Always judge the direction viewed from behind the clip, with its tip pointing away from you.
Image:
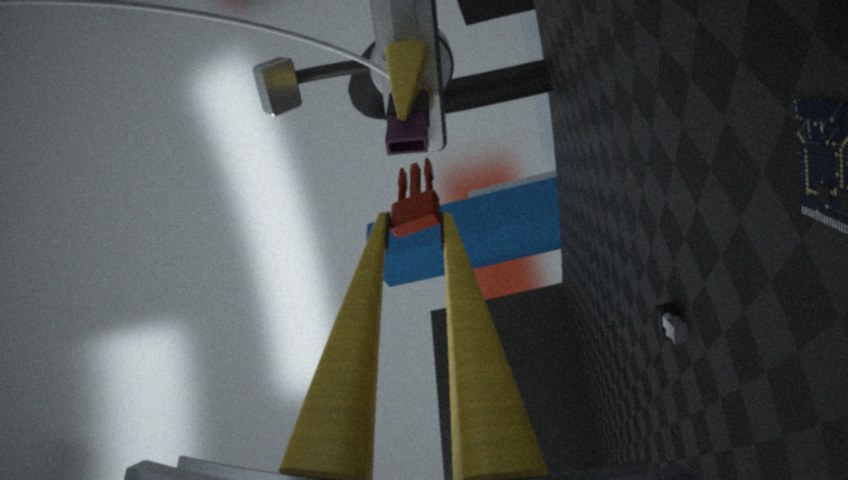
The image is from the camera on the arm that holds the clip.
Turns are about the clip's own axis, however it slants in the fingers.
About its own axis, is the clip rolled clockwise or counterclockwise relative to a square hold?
counterclockwise
